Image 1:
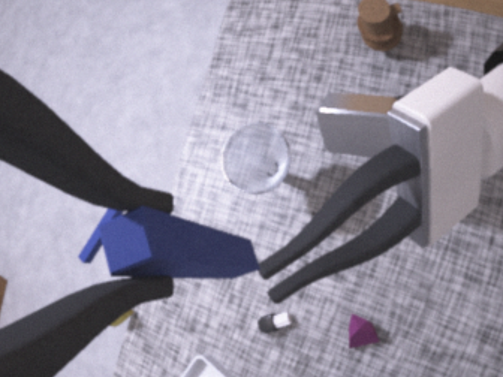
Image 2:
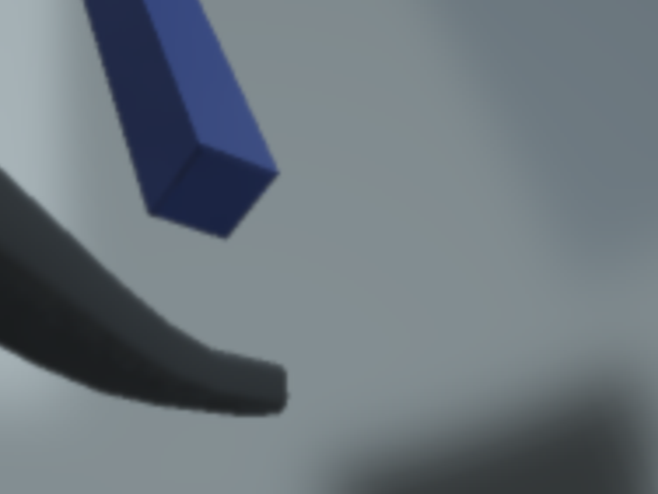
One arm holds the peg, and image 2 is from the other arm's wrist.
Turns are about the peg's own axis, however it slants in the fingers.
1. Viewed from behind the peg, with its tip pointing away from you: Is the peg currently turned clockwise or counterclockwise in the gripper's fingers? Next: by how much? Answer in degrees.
counterclockwise, 20 deg
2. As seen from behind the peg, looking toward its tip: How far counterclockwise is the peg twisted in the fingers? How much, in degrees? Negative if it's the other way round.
20
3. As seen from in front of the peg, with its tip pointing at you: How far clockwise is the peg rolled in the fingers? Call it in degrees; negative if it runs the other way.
20
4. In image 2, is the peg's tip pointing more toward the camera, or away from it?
toward
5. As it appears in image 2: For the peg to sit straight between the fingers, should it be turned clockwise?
no
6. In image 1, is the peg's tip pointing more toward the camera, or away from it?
away
